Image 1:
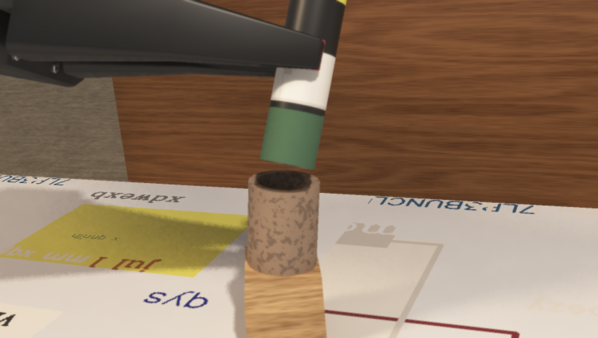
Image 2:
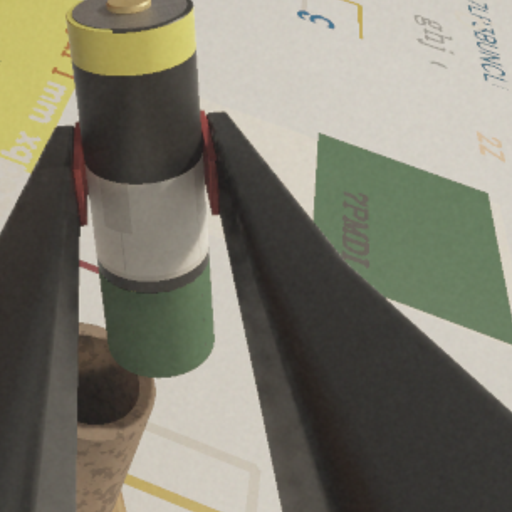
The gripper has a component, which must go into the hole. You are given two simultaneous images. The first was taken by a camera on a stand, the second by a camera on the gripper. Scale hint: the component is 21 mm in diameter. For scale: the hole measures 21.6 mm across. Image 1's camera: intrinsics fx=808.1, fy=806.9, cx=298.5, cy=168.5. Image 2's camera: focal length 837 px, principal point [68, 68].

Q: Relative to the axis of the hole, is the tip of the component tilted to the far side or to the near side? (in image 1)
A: near side
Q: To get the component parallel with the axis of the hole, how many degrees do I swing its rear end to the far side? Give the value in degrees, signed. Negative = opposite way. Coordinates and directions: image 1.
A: -18
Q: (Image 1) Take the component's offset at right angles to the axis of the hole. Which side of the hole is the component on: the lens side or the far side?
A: the lens side
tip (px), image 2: [160, 340]
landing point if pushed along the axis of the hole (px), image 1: [286, 191]
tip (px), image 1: [286, 165]
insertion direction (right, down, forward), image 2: [-0.20, 0.84, 0.50]
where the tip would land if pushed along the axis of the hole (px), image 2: [147, 376]
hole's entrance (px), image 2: [87, 377]
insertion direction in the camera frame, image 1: [-0.03, 0.95, 0.31]
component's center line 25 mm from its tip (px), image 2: [150, 234]
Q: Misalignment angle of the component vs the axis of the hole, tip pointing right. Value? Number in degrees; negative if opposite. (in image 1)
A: -9
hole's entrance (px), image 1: [284, 181]
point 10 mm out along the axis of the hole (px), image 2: [98, 343]
